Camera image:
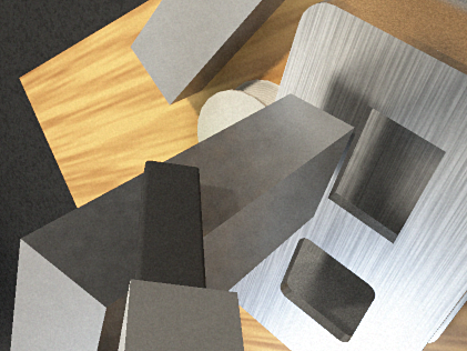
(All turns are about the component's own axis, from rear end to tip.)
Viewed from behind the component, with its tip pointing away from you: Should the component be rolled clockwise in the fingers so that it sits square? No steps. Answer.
No
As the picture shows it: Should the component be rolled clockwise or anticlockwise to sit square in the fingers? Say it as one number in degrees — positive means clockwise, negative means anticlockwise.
-4
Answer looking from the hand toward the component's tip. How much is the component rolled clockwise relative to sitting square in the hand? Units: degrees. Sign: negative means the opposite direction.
+4
